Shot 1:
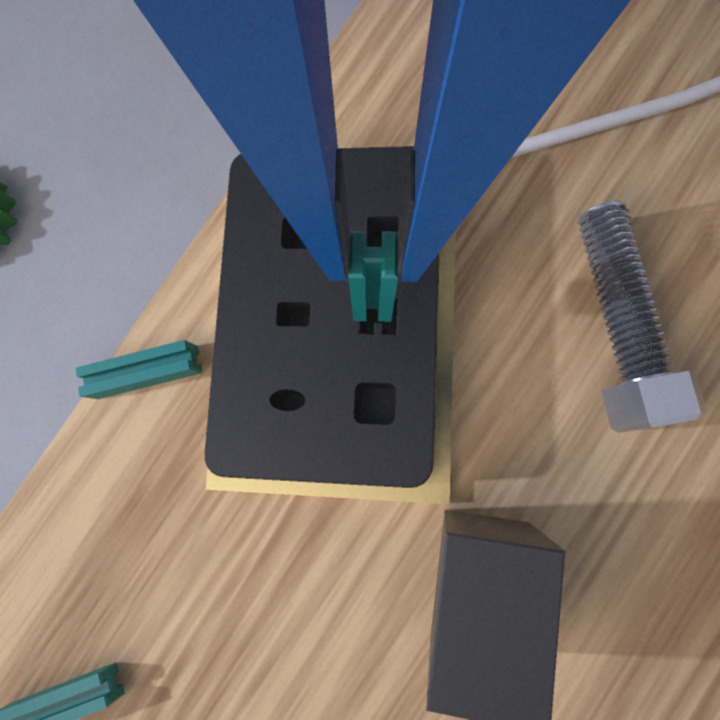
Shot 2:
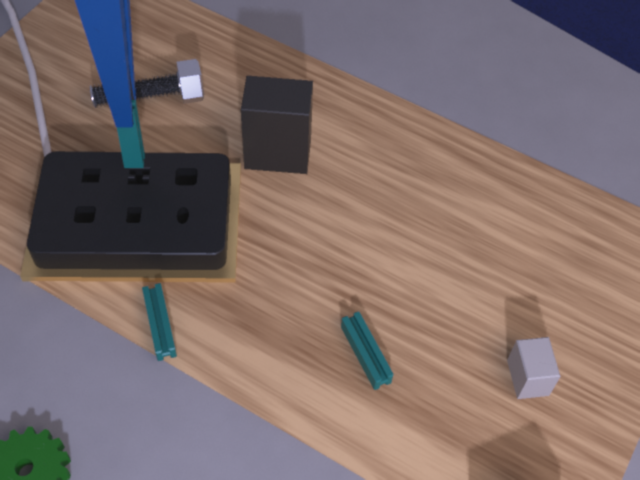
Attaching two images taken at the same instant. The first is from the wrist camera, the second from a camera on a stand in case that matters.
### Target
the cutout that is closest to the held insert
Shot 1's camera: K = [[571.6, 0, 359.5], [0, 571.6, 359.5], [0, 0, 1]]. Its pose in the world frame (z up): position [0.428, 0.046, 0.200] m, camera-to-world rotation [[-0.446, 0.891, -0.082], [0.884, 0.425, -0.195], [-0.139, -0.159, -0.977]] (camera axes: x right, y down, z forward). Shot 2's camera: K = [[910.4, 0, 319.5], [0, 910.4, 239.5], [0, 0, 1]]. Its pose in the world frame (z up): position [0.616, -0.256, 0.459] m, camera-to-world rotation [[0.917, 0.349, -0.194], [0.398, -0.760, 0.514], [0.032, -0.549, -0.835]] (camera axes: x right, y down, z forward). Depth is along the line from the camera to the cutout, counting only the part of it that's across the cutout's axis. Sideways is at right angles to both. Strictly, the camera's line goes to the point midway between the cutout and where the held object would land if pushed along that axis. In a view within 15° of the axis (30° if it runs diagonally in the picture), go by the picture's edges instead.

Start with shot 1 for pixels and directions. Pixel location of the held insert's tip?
(372, 303)

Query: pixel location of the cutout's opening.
(378, 315)

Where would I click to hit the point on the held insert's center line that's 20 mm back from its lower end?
(373, 284)

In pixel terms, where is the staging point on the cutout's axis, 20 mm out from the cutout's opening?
(371, 299)

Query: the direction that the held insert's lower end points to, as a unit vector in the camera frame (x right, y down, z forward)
[0.02, 0.16, 0.99]

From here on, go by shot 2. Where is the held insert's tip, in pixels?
(135, 162)

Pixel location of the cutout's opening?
(138, 176)

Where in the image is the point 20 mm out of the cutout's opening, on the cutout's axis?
(134, 155)

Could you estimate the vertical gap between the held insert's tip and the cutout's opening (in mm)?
13.7

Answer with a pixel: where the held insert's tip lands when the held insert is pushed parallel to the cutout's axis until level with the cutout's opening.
(138, 176)

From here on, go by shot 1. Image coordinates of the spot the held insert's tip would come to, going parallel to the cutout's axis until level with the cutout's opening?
(377, 314)

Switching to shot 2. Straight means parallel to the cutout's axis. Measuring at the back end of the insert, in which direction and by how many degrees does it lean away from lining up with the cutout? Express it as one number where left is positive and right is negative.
-2°

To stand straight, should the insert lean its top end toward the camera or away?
toward

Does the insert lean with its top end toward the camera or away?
away

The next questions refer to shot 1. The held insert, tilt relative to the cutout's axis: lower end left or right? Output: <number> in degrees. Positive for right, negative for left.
-6

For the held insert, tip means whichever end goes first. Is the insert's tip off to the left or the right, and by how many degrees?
The left, 6°
